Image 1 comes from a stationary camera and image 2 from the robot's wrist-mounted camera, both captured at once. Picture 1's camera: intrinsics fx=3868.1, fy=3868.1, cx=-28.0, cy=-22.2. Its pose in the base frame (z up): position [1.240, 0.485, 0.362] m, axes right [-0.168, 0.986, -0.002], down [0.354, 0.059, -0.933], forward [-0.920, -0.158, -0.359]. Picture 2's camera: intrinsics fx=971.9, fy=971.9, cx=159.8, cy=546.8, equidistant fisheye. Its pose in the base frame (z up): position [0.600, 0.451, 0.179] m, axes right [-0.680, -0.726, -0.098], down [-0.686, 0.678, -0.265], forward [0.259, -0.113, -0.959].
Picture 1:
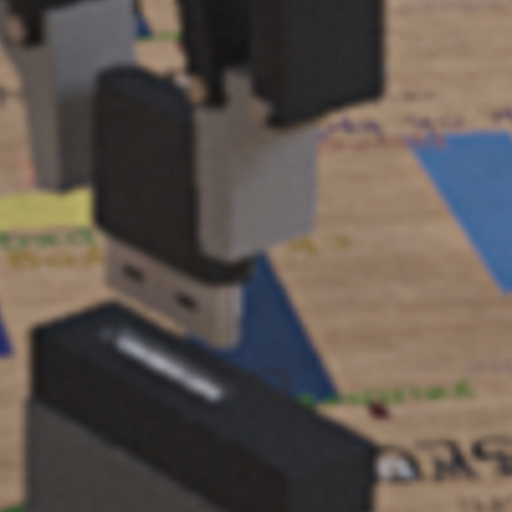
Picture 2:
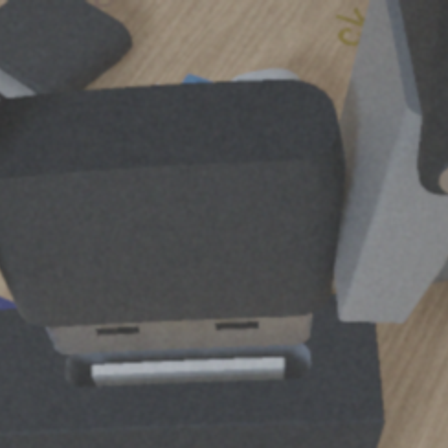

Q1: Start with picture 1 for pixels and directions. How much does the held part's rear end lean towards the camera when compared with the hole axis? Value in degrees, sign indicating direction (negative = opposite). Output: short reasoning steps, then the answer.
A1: If it were straight, the held part would be seen about 64° from end-on
It's seen about 64° from end-on
Its rear end leans 64 - 64 = 0°
=> 0
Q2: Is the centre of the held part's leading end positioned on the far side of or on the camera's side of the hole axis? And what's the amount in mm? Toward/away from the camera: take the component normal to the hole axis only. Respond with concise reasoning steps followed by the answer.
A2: Picture 1: lower end at (170, 313), hole at (168, 362)
Picture 2: lower end at (180, 332), hole at (187, 363)
Let g be the gap along the axis, d the offset away from picture 1's camera, and s the offset to the right in picture 1
s ≈ 0.2 mm
In picture 1 it looks 8.3 mm out along the axis: 0.89 g + 0.45 d = 8.3
In picture 2 it looks 4.0 mm out along the axis: 0.45 g - 0.67 d - 0.6 s = 4.0
Solving: g = 9.3 mm, d = 0.1 mm
=> far side, 0.1 mm
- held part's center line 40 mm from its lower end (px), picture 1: (173, 97)
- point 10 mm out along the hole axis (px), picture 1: (169, 310)
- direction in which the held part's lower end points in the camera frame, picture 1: [0.01, 0.93, 0.36]
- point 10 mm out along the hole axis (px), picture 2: (181, 328)
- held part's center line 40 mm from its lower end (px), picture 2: (145, 125)
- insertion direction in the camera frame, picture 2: [0.10, 0.27, 0.96]
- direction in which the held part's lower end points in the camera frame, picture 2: [0.10, 0.27, 0.96]
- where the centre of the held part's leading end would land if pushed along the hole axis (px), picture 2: (186, 364)
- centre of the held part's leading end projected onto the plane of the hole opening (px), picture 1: (169, 362)
